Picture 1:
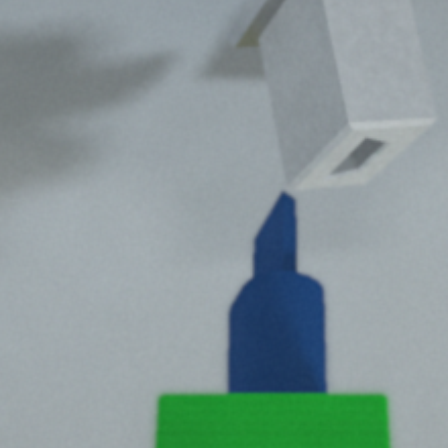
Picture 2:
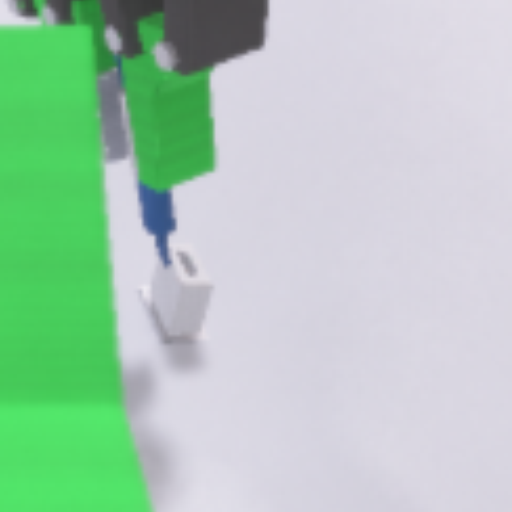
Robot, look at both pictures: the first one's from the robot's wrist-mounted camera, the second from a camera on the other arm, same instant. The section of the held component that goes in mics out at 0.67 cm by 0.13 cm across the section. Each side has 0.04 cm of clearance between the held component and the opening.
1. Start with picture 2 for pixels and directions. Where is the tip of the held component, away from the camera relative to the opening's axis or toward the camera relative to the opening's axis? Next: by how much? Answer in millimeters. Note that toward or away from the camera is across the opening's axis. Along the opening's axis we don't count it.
5 mm toward
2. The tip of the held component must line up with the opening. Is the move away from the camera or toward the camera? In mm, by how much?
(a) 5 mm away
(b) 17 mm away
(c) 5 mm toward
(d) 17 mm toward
a
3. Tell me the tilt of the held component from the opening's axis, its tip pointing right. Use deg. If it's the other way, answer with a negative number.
21
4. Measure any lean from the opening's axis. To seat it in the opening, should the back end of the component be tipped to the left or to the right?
right
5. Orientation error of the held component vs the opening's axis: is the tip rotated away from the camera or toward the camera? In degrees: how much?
7° toward
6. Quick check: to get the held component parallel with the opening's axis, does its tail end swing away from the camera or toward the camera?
Toward
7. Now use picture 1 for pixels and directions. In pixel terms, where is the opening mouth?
(359, 158)
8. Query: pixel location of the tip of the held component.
(276, 216)
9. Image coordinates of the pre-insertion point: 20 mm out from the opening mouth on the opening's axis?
(415, 427)
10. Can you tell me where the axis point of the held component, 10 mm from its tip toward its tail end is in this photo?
(276, 334)
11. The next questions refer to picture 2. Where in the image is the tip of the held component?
(164, 260)
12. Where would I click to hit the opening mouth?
(187, 263)
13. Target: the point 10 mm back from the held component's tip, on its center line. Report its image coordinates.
(157, 214)
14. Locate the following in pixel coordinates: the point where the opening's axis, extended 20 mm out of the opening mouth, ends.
(209, 183)
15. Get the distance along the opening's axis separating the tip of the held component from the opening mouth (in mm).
3
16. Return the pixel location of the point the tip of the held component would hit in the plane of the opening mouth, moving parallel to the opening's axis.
(161, 272)
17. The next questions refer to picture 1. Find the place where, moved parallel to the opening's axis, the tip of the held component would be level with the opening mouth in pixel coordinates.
(268, 176)
